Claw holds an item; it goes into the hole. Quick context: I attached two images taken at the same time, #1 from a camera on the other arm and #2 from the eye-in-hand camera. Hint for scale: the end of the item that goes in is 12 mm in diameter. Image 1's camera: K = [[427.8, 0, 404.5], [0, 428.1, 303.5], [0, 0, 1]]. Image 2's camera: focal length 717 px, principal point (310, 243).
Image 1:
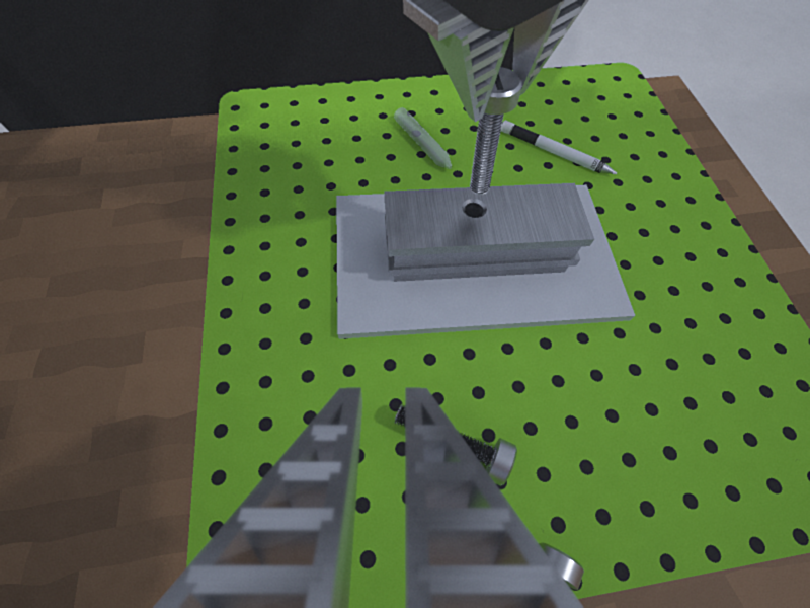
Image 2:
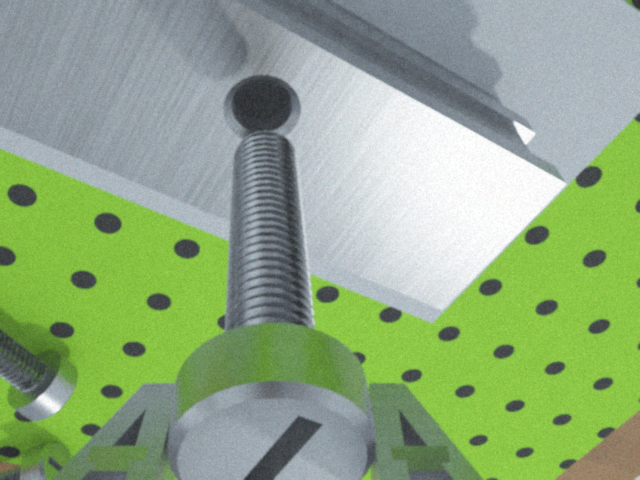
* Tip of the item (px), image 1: (479, 188)
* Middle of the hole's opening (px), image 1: (474, 208)
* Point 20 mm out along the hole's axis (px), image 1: (480, 185)
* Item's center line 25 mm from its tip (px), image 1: (485, 153)
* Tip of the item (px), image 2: (265, 158)
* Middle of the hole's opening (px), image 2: (262, 110)
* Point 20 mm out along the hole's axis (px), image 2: (265, 165)
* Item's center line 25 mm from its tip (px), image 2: (267, 237)
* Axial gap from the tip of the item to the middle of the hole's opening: 17.7 mm
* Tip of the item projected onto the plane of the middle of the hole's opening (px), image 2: (262, 110)
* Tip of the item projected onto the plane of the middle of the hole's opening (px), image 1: (474, 208)
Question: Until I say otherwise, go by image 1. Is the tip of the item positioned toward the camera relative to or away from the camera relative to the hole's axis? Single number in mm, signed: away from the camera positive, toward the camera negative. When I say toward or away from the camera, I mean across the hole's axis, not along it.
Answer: 0.1
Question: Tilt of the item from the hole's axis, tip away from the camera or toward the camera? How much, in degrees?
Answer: 2° toward
